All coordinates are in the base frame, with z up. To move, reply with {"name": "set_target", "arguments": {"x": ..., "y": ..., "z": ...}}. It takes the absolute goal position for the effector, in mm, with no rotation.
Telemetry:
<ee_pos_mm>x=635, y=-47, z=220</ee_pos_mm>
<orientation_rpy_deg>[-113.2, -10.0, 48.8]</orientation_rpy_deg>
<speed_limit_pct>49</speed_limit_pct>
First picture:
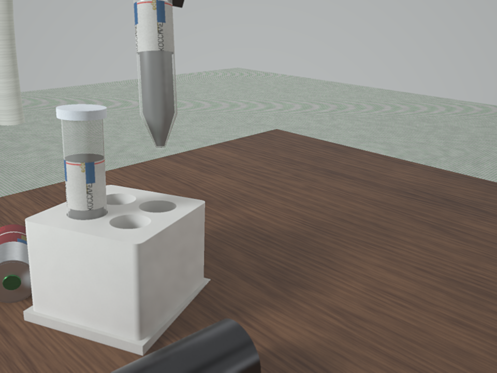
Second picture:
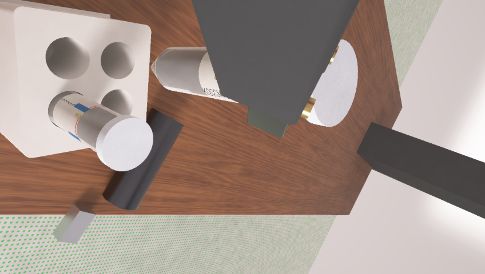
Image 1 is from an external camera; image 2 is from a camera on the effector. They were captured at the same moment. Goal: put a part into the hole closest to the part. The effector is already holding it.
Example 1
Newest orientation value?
[-113.2, -10.0, 48.8]
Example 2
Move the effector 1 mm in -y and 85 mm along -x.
{"name": "set_target", "arguments": {"x": 550, "y": -48, "z": 220}}
